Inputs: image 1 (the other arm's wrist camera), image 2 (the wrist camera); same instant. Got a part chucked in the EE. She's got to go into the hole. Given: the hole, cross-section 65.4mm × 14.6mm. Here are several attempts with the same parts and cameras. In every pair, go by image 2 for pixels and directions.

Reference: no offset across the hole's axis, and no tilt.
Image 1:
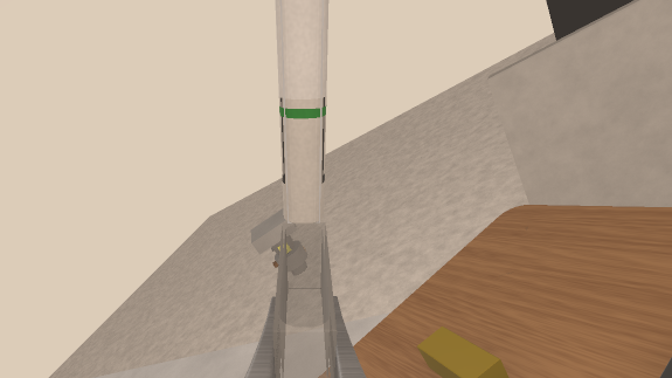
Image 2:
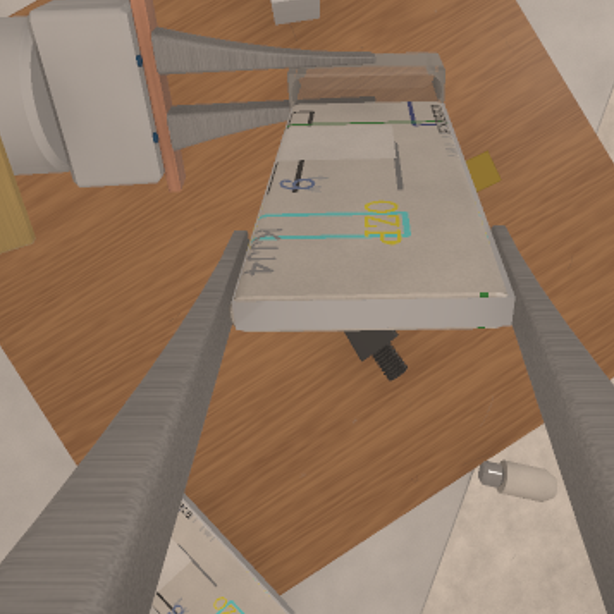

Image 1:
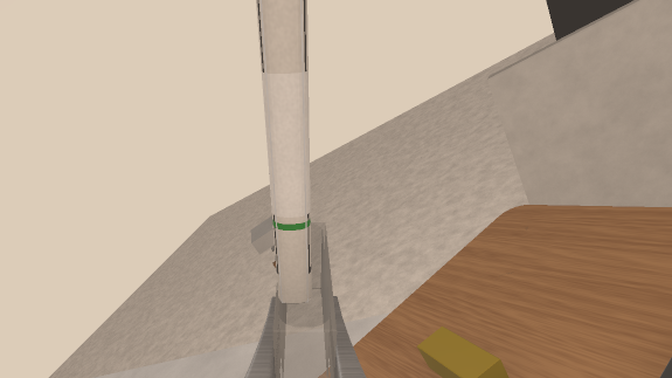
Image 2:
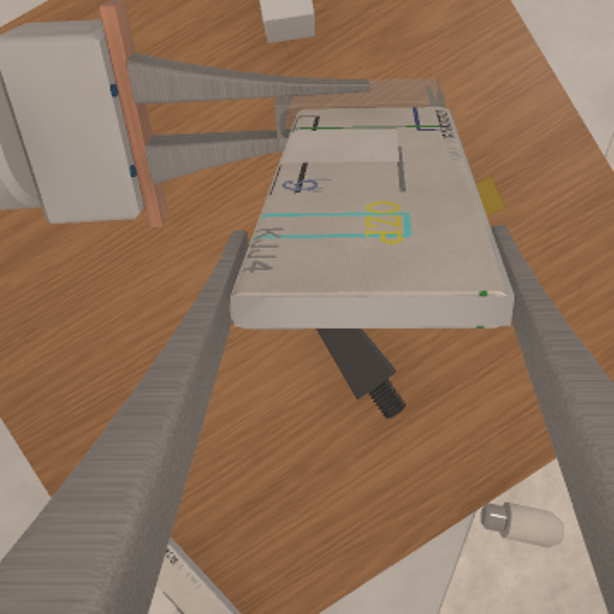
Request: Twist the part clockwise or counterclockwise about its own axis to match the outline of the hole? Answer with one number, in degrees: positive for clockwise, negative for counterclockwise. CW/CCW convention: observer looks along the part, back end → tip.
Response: 0
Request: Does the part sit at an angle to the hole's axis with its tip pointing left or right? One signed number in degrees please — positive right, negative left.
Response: 1
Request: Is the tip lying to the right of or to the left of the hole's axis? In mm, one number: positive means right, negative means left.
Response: 5
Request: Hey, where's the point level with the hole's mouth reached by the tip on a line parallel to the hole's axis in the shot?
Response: [372, 117]

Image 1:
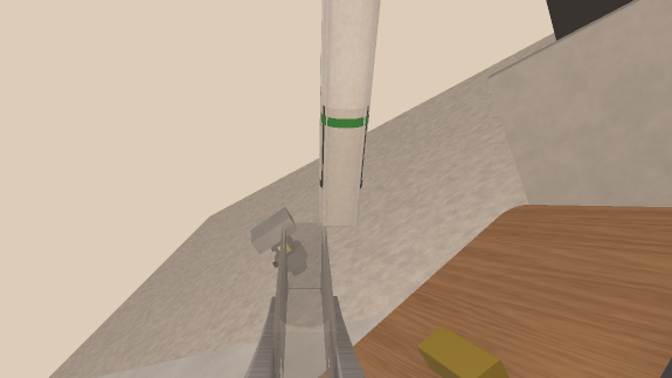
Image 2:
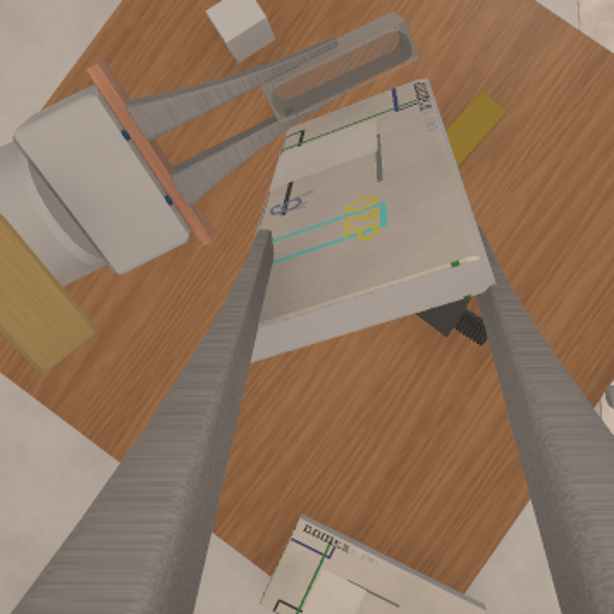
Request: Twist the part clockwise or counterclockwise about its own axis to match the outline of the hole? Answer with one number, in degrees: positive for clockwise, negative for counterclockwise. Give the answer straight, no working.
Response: -2
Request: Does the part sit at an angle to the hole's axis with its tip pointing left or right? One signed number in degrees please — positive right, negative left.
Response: 7
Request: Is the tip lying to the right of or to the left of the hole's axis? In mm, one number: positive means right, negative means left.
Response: 3
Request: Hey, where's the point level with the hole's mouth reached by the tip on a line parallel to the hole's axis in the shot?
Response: [348, 94]

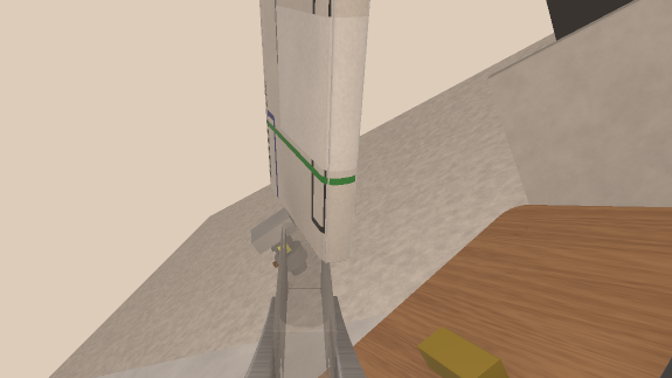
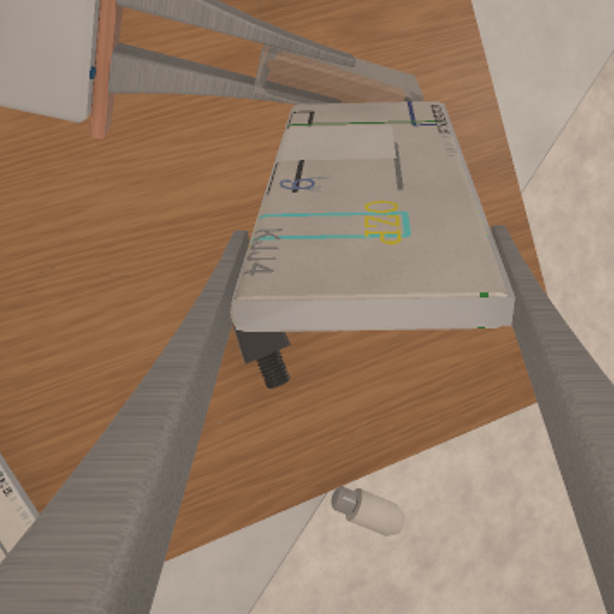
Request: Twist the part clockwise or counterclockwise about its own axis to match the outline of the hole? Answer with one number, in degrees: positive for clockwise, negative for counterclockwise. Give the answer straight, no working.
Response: 18
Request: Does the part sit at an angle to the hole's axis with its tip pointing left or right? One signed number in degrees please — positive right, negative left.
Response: 3
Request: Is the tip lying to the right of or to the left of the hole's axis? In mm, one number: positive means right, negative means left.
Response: 10
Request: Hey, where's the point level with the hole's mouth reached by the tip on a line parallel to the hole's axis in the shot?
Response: [365, 104]

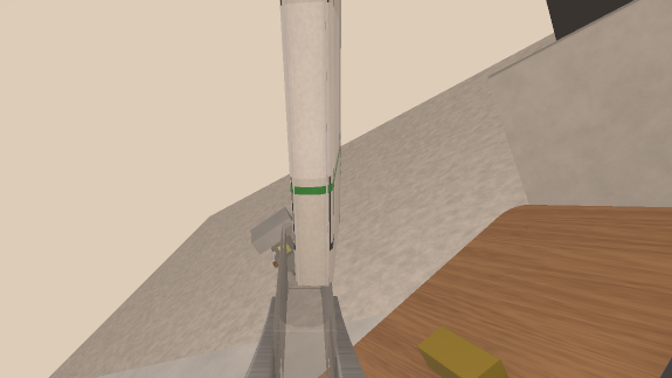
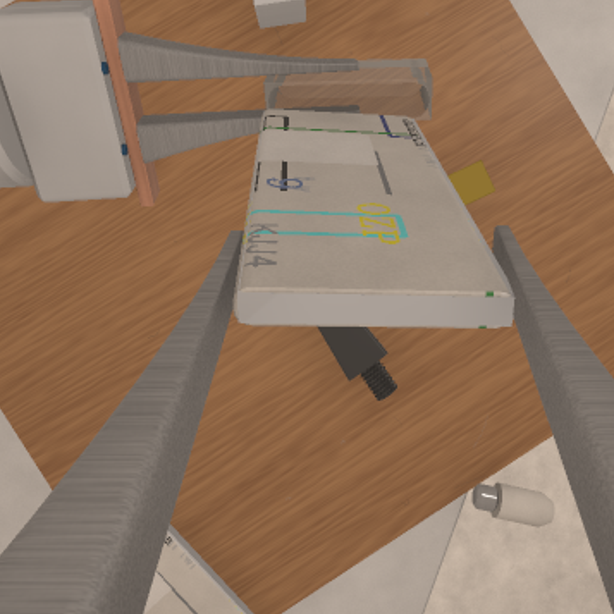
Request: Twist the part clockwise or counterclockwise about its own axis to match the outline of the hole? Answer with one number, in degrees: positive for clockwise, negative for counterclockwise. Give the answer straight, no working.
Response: -6
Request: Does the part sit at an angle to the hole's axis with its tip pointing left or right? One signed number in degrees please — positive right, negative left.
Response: -5
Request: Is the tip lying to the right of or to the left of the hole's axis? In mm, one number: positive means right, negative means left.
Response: -3
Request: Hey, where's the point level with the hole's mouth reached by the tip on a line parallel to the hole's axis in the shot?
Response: [339, 115]

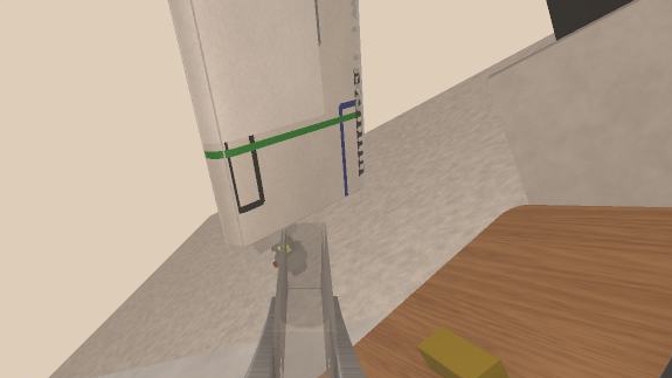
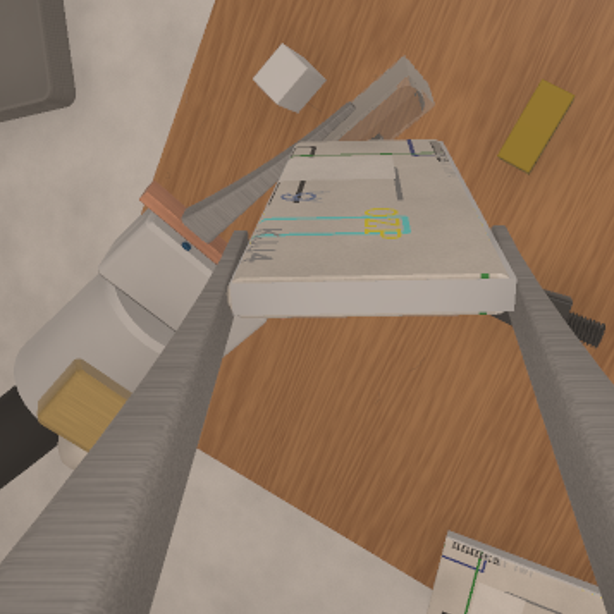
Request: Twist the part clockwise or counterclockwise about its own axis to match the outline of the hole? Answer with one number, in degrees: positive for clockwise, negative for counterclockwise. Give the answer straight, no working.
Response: -40
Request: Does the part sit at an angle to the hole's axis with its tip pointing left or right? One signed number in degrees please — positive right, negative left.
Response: 0
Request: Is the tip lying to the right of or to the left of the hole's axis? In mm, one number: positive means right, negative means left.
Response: 3
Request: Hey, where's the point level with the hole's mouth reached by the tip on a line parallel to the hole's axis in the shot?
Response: [367, 136]
